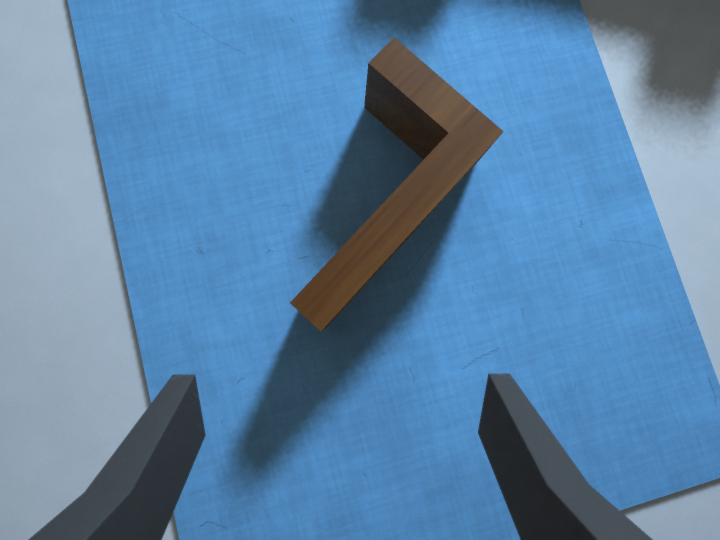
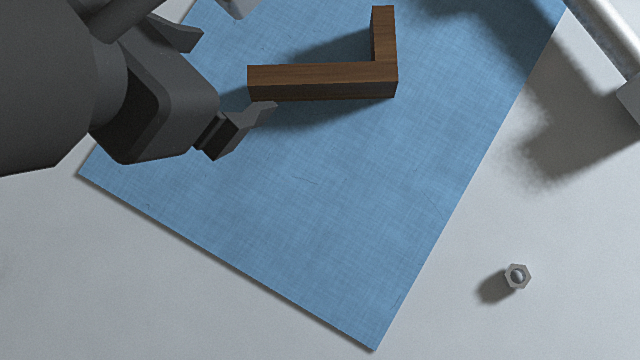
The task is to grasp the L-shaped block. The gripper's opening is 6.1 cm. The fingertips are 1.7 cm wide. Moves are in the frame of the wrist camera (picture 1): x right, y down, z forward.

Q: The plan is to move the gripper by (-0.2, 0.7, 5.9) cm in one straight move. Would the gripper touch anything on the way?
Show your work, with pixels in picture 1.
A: Path of the gripper's tip: (343, 405) to (343, 370)
Height above the table: 8.9 cm to 3.0 cm
Nothing is in the way.
Answer: No.

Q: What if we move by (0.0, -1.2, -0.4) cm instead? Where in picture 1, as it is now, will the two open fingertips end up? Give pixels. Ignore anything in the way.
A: (193, 353) and (488, 352)

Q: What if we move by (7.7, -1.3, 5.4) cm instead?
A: (484, 316) and (654, 317)
